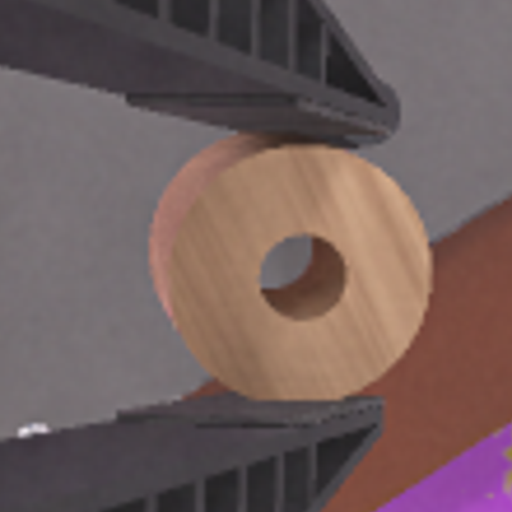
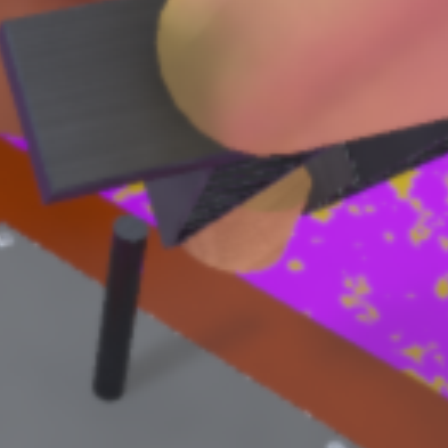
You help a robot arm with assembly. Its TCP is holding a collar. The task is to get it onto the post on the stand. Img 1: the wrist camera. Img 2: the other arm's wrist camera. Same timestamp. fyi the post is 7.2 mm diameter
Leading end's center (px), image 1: (272, 248)
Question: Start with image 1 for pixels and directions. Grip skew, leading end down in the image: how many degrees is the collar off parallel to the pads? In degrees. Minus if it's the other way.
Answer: -9
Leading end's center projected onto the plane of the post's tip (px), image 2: (220, 251)
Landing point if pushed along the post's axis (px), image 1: (259, 247)
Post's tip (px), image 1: (367, 111)
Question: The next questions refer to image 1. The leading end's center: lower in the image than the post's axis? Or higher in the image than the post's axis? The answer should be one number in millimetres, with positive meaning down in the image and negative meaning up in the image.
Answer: 14
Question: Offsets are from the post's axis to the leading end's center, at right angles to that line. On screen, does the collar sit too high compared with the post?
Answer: No
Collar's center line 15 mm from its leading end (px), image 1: (300, 275)
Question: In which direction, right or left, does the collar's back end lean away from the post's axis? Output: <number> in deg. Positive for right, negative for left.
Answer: -1
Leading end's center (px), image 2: (225, 228)
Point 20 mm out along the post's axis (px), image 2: (141, 154)
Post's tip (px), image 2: (131, 227)
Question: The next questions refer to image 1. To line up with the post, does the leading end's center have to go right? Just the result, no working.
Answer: Yes
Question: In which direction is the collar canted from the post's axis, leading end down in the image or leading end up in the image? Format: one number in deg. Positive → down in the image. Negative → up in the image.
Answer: -8
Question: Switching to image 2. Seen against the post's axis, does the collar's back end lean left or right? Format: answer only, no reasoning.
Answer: Right
